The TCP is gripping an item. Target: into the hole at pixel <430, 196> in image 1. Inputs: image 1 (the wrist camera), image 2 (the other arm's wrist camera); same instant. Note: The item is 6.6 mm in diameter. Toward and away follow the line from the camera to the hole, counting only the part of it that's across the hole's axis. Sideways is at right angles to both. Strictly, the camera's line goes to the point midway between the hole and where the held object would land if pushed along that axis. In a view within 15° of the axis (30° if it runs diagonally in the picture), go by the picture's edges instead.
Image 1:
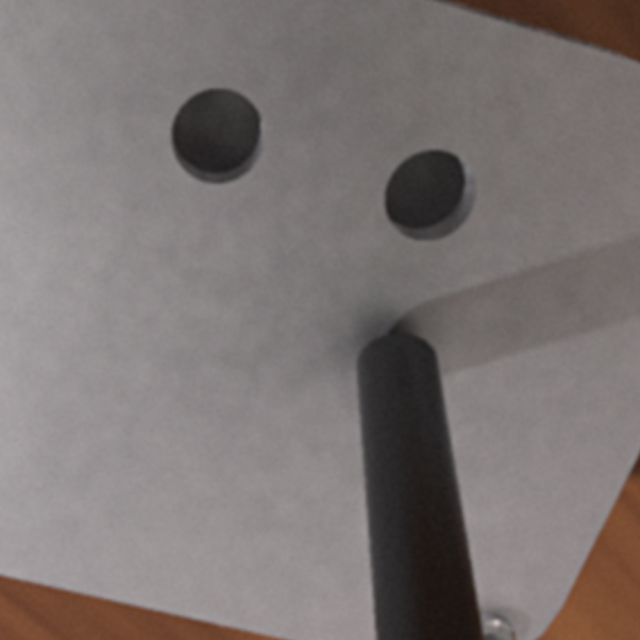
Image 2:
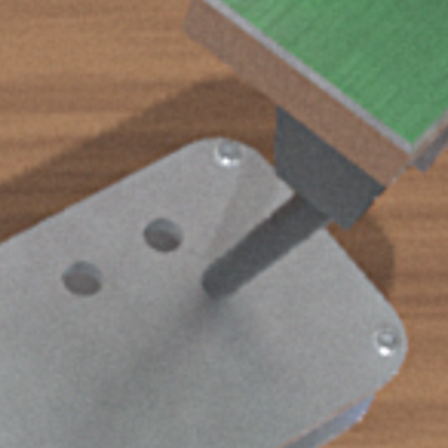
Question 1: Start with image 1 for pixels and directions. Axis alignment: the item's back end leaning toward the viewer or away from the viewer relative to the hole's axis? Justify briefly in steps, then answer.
Tip at [396, 366]
20 mm back along its center line: [417, 541]
If it were straight, that would be at [449, 479]
The difference has a component of 44.3 px away from the viewer
At about 13.03 px/mm, that's 44.3 / 13.03 = 3.4 mm
Its back end leans asin(3.4 / 20) = 10° that way, so its tip points toward the viewer
Answer: Away
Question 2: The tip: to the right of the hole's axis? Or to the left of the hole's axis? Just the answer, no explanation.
Left
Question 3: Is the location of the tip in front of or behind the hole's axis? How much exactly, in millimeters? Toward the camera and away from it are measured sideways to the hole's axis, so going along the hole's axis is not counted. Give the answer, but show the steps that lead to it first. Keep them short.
Image 1: tip at [396, 366], hole at [430, 196]
Image 2: tip at [219, 281], hole at [163, 235]
Let g be the gap along the axis, d the offset away from image 1's camera, and s the offset to the right in image 1
s ≈ -8.9 mm
In image 1 it looks 8.7 mm out along the axis: 0.31 g + 0.94 d + 0.15 s = 8.7
In image 2 it looks -4.6 mm out along the axis: 0.56 g + 0.16 d + 0.81 s = -4.6
Solving: g = 1.8 mm, d = 10.1 mm
Answer: Behind, 10.1 mm
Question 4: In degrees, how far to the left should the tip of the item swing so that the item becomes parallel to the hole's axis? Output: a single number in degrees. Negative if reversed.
12
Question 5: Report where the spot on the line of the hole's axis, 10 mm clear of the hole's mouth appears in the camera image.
[458, 230]
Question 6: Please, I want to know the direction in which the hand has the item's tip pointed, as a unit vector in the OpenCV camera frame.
[0.07, -0.66, 0.75]
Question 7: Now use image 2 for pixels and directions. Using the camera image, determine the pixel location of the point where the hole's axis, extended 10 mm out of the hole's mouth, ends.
[174, 203]
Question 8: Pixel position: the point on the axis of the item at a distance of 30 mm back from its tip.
[293, 222]
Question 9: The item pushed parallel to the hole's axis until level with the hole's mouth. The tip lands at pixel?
[216, 287]
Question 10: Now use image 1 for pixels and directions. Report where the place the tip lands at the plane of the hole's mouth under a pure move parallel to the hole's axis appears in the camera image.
[392, 357]
